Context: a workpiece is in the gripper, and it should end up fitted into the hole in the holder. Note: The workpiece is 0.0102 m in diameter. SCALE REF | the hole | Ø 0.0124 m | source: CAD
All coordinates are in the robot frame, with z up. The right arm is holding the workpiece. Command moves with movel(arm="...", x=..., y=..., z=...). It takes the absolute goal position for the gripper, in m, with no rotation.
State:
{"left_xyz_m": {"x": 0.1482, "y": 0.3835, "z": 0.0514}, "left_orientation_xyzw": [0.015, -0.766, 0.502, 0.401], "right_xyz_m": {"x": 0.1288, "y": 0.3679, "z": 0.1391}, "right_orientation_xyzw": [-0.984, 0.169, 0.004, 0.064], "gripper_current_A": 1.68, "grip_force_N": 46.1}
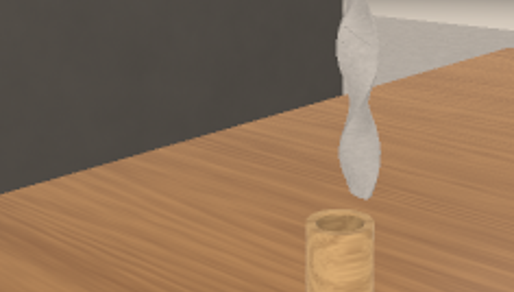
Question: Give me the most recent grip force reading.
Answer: 46.1 N

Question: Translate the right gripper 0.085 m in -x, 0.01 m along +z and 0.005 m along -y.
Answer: movel(arm="right", x=0.0438, y=0.3629, z=0.1491)
